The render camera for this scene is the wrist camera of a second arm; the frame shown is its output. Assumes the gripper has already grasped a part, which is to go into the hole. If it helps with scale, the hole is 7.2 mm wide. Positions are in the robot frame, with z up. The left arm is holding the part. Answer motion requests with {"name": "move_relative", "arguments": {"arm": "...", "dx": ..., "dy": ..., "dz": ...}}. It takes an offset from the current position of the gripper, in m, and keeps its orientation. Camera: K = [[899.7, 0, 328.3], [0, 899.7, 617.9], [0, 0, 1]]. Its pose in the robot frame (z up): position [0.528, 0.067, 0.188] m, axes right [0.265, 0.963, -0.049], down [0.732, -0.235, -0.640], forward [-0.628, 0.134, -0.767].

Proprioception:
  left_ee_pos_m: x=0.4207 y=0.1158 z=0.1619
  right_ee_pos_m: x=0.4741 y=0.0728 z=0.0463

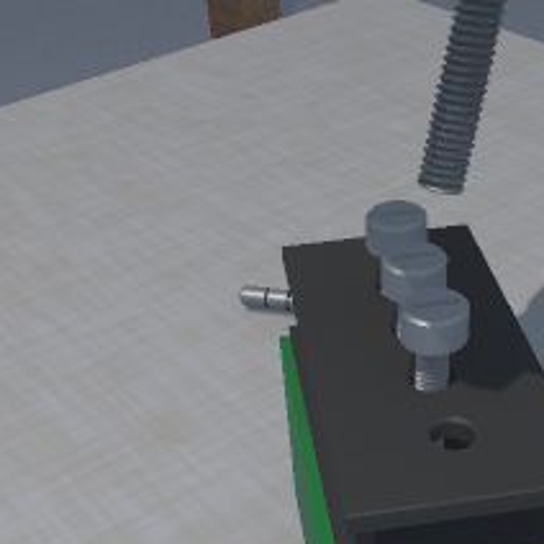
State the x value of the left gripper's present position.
0.4207 m
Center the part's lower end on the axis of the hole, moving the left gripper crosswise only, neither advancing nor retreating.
{"name": "move_relative", "arguments": {"arm": "left", "dx": -0.0040, "dy": 0.0057, "dz": 0.0000}}
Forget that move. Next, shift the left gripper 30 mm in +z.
{"name": "move_relative", "arguments": {"arm": "left", "dx": 0.0000, "dy": 0.0000, "dz": 0.0300}}
